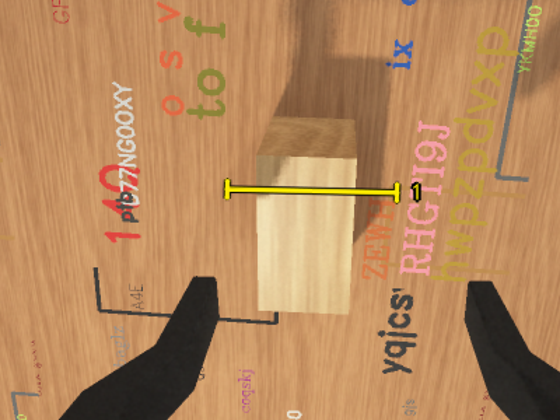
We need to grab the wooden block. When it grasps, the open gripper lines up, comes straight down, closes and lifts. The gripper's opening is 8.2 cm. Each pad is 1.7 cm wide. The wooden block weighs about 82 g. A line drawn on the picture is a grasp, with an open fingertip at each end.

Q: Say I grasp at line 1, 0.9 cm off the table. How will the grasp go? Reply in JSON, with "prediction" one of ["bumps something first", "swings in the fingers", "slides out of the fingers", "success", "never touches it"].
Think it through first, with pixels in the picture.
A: Open fingertips: [227, 189] and [396, 192]
Way in: clear.
The fingers overlap it by 3.9 cm from their tips.
Width at the pads: 3.8 cm
Once gripped, the pads press on it head-on.
Weight: about 82 g
Center of mass: [308, 210], 0.2 cm horizontally from the middle of where it's gripped
The pads can hold that.
Answer: {"prediction": "success"}
